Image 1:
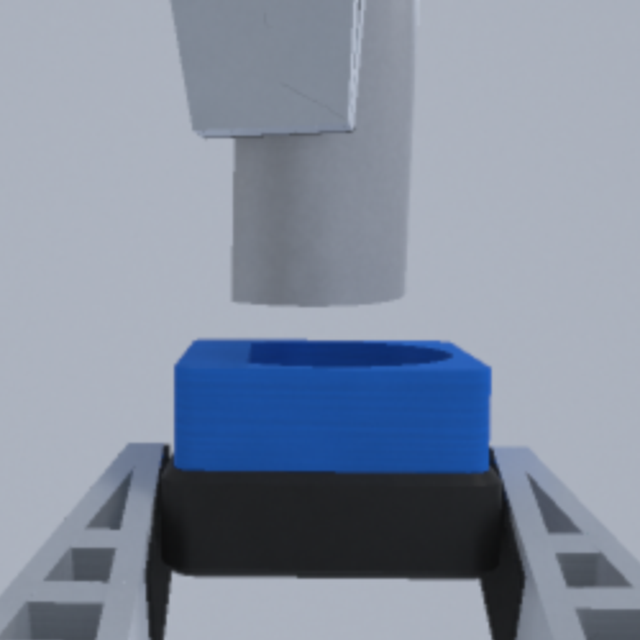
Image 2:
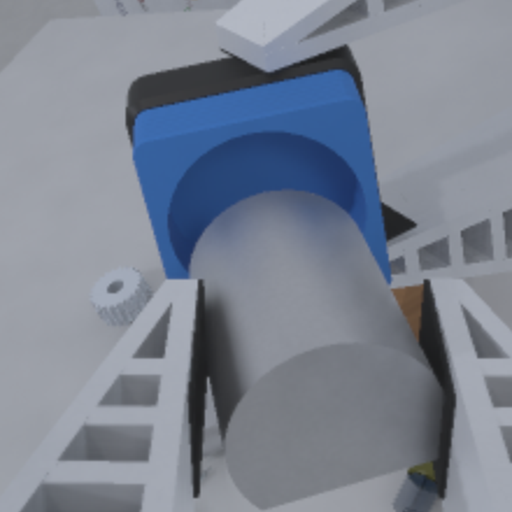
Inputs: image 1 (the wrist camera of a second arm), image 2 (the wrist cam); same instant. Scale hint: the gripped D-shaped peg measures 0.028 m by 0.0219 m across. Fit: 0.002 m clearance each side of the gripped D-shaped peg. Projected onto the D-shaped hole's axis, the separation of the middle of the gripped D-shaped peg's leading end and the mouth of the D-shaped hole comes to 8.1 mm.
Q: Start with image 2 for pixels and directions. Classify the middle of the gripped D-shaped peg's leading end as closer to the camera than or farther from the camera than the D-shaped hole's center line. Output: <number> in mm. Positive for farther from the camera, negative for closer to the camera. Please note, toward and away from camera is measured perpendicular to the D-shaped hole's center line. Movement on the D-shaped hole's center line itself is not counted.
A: +4
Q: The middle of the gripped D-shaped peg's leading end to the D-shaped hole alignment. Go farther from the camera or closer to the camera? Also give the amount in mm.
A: closer, 4 mm
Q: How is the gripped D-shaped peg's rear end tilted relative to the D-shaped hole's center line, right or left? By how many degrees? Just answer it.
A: right, 5.2°
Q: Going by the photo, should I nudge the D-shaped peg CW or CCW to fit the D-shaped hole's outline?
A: Nudge it 2.2° CW.
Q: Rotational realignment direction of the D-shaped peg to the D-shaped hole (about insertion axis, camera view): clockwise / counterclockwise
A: clockwise
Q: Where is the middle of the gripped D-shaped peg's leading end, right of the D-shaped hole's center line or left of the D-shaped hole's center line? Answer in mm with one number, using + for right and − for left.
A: 0
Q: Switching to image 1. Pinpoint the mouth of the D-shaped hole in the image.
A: (326, 352)
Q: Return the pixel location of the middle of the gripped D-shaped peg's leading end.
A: (294, 289)
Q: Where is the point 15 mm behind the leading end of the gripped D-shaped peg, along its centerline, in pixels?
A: (297, 170)
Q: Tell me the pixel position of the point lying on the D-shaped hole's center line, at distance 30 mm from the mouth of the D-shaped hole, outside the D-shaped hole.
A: (329, 114)
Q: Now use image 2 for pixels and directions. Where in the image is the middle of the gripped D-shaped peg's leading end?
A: (278, 270)
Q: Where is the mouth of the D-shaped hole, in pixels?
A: (267, 221)
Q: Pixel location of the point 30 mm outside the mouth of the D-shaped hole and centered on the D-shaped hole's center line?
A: (287, 334)
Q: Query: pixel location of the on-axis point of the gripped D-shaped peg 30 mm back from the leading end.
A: (320, 389)
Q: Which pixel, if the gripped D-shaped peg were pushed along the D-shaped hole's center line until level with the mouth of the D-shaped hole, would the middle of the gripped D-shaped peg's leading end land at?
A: (273, 243)
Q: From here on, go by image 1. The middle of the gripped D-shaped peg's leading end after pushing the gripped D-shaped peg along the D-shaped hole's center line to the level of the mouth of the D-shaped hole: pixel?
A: (293, 352)
